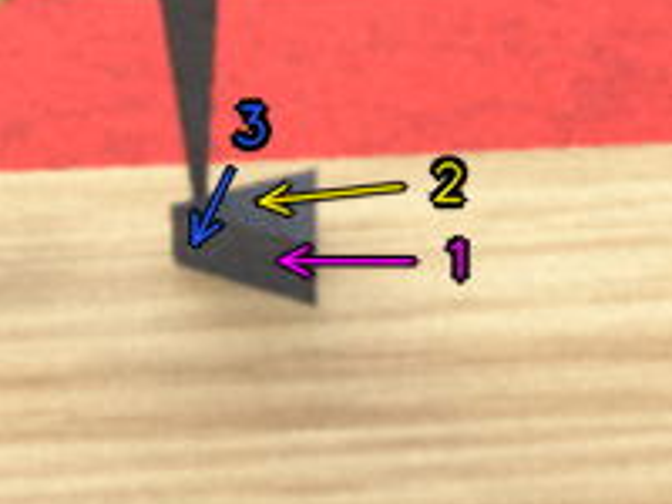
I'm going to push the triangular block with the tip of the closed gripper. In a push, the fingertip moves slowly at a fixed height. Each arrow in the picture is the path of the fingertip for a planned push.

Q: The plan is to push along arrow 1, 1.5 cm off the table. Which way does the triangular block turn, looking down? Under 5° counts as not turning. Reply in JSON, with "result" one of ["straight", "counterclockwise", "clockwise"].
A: {"result": "clockwise"}
